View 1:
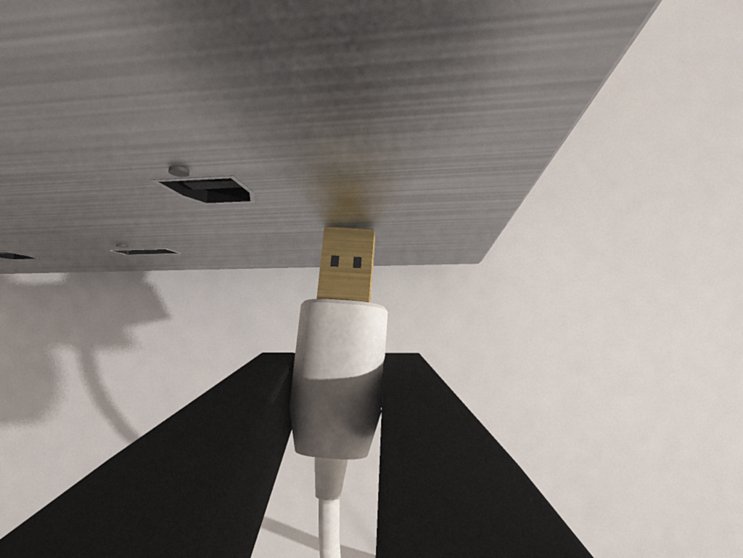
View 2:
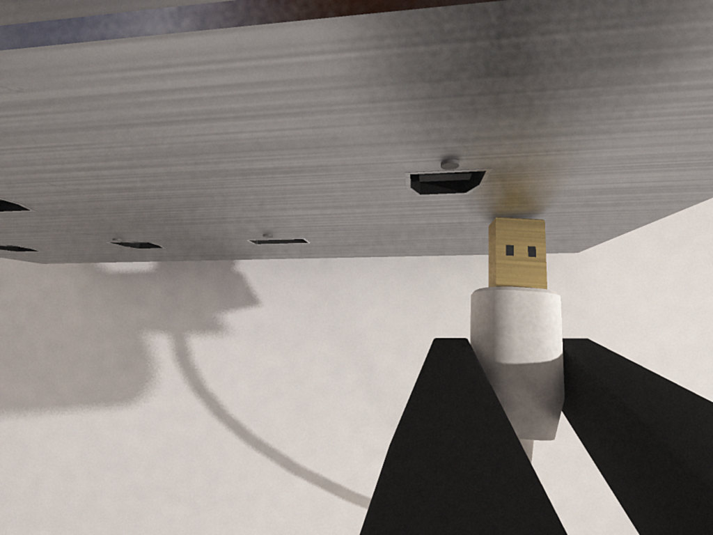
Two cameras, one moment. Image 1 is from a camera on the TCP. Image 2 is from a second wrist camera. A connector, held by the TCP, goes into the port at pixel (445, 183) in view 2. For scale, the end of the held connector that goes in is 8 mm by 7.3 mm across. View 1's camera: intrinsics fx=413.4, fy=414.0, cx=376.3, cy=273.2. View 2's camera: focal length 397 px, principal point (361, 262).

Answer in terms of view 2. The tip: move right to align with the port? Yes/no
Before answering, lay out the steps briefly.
Tip at (512, 224), port at (445, 183)
Gap along the axis ≈ 0.7 mm
Pushed straight in, it lands at (512, 220)
Its miss has a component of 64.1 px right
Scale that way ≈ 6.96 px/mm
Offset = 64.1 / 6.96 = 9.2 mm
So: No
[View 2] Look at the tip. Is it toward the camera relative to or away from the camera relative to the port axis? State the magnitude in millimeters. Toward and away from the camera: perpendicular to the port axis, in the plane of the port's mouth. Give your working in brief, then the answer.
View 2: tip at (512, 224), port at (445, 183)
View 1: tip at (351, 234), port at (212, 191)
Let g be the gap along the axis, d the offset away from view 2's camera, and s the offset to the right in view 2
s ≈ 9.2 mm
In view 2 it looks 7.8 mm out along the axis: 0.95 g + 0.33 d - 0.03 s = 7.8
In view 1 it looks 21.8 mm across the axis (right is positive): 0.64 d + 0.76 s = 21.8
Solving: g = 0.5 mm, d = 23.1 mm
So: 23.1 mm away
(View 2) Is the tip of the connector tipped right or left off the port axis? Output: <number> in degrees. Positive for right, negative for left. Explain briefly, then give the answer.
Tip at (512, 224)
30 mm back along its center line: (515, 406)
If it were straight, that would be at (522, 404)
The difference has a component of 8.5 px left
At about 6.7 px/mm, that's 8.5 / 6.7 = 1.3 mm
Its rear end leans asin(1.3 / 30) = 2° that way, so its tip points right
So: +2
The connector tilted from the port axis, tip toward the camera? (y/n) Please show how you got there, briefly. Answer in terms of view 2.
If it were straight, the connector would be seen about 77° from end-on
It's seen about 71° from end-on
Its rear end leans 77 - 71 = 6° toward the camera, so its tip points away from the camera
So: No
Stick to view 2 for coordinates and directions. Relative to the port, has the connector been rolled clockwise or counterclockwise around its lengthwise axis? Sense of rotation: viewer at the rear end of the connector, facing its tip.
Clockwise
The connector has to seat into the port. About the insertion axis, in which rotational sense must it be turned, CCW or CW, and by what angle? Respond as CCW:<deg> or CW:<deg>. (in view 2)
CCW:5
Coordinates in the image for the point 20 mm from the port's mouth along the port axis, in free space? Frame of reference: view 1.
(202, 359)
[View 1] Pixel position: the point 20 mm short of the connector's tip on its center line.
(340, 356)
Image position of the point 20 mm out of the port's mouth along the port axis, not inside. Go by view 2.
(450, 344)
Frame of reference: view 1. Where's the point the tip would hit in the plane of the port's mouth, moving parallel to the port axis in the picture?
(351, 230)
